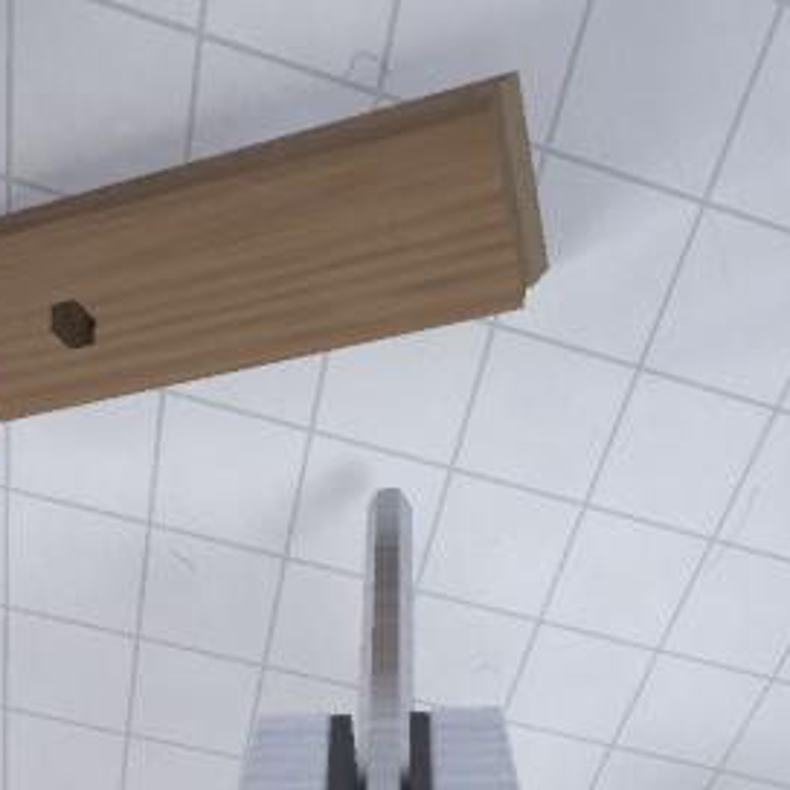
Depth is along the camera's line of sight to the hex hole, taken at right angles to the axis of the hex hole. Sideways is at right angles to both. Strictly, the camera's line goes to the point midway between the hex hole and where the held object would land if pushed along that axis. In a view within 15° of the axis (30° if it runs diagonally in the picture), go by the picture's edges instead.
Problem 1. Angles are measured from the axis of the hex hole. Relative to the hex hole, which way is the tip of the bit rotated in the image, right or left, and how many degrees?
Left, 6 degrees
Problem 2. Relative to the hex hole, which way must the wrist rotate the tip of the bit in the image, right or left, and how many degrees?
Right, 6 degrees
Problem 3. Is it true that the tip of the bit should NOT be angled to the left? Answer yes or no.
yes
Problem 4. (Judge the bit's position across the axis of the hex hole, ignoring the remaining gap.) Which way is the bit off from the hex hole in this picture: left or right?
right
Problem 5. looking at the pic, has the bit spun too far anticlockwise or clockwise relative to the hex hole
clockwise
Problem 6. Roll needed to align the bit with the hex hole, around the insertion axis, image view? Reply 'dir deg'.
ccw 12
